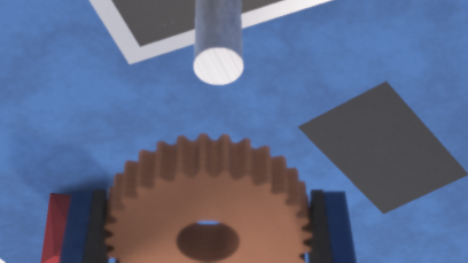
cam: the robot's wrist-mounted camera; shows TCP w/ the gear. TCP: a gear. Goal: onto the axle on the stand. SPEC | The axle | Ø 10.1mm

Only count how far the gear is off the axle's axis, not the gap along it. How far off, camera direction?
3.8 mm too close to the camera.
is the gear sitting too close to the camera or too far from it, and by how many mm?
too close to the camera, 3.8 mm
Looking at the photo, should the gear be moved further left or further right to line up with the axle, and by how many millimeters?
Further right, 1.8 mm
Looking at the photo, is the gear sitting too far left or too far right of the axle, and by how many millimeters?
Too far left, 1.8 mm
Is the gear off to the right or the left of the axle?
It's off to the left.
